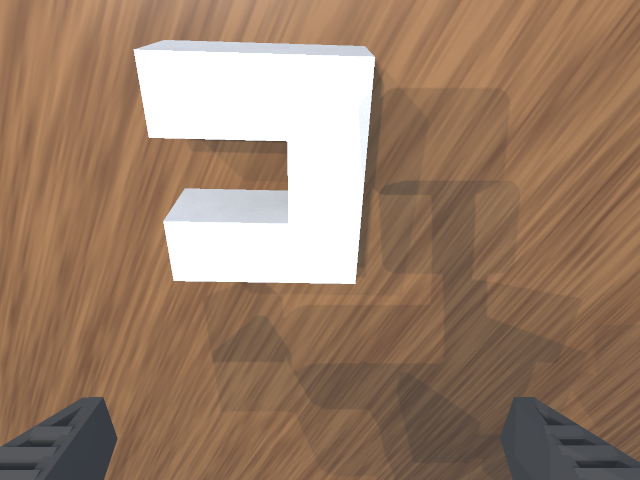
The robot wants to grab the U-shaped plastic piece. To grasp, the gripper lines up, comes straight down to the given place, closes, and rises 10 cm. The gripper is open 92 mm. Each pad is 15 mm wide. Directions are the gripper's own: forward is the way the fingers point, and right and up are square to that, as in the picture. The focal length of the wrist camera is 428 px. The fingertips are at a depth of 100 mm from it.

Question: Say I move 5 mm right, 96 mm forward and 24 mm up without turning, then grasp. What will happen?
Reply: It's held firmly, and lifts cleanly.
